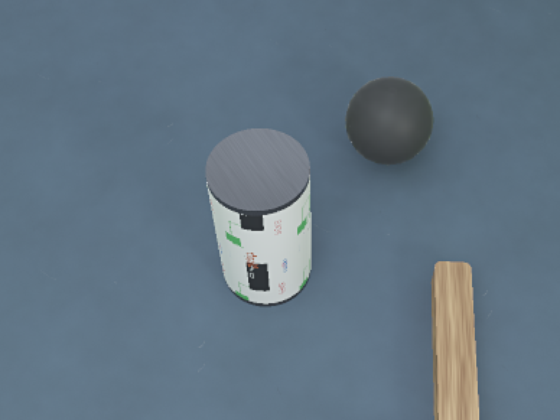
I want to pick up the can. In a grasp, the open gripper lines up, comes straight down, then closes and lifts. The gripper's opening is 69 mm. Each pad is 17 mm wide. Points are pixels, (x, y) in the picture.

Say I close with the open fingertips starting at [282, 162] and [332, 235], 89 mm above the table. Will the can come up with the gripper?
No
